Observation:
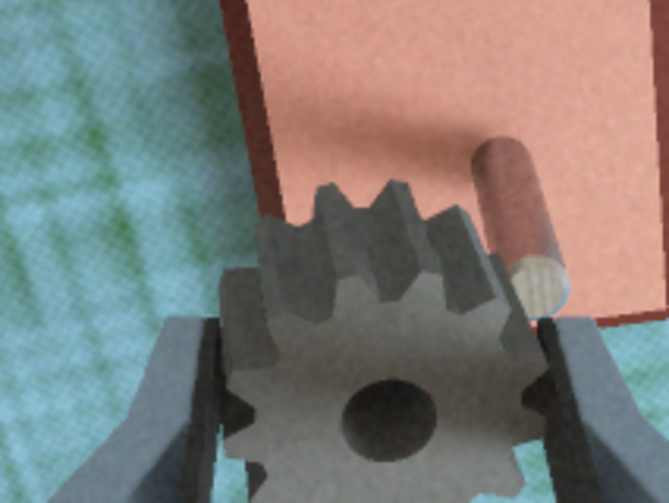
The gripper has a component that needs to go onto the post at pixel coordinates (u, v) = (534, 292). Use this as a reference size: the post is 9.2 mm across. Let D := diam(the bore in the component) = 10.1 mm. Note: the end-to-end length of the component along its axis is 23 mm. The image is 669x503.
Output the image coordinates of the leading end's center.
(362, 316)
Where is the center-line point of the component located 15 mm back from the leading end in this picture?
(378, 380)
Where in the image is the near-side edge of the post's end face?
(531, 267)
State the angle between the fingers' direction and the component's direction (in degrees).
6
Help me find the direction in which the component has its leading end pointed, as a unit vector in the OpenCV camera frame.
[-0.10, -0.47, 0.88]
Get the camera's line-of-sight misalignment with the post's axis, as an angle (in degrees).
28
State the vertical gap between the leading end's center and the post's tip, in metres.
0.0122
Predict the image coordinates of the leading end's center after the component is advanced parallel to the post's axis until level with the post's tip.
(360, 270)
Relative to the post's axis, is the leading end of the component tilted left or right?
Left
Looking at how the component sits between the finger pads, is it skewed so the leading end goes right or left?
Left
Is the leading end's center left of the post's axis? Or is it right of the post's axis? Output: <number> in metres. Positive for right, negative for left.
-0.0209
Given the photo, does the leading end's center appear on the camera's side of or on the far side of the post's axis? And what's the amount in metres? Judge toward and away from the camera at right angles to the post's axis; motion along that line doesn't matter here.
0.0068 m to the camera's side
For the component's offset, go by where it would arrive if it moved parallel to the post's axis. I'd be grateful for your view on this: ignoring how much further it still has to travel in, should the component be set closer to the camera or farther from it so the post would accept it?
farther
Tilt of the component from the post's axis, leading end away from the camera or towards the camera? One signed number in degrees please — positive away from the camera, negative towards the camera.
-1
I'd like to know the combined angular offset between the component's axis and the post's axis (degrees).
6
